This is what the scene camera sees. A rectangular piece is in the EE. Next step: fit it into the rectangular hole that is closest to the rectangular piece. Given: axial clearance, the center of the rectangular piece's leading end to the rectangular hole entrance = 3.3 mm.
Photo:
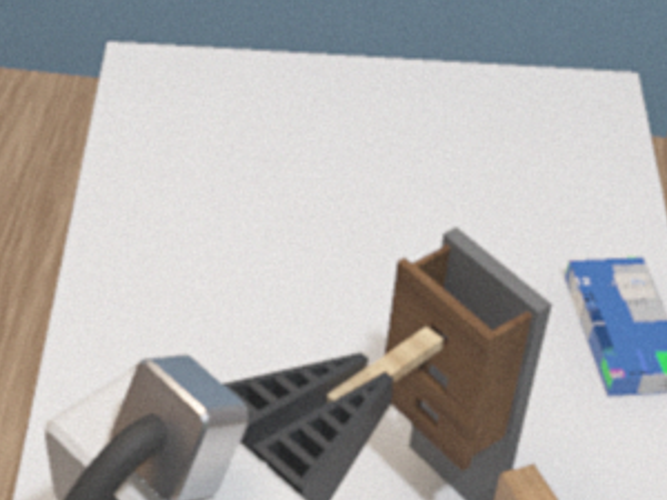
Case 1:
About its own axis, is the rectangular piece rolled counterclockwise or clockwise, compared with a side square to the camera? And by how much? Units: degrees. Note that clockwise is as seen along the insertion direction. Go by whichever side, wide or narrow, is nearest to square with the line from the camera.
Can't tell exactly from this view: somewhere between 20 degrees counterclockwise and 65 degrees counterclockwise. I'd look again from closer, or from another side.
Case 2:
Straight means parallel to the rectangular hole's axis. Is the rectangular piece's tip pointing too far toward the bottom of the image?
No
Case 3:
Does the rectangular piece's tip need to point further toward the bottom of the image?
Yes
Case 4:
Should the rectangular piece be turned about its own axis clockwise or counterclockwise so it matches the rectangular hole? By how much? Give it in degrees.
Unclear from this view: somewhere between 12 degrees clockwise and 32 degrees counterclockwise. I'd look again from closer, or from another side.
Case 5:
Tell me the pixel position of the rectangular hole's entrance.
(439, 336)
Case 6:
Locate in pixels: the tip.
(433, 338)
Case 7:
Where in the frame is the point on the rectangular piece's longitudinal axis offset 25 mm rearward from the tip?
(391, 366)
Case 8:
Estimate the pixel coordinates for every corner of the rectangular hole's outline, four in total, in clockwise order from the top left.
(431, 323), (448, 338), (446, 349), (429, 335)
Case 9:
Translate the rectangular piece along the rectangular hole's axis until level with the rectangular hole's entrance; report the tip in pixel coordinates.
(439, 334)
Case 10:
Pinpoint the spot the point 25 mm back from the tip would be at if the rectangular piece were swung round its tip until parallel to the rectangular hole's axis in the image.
(388, 363)
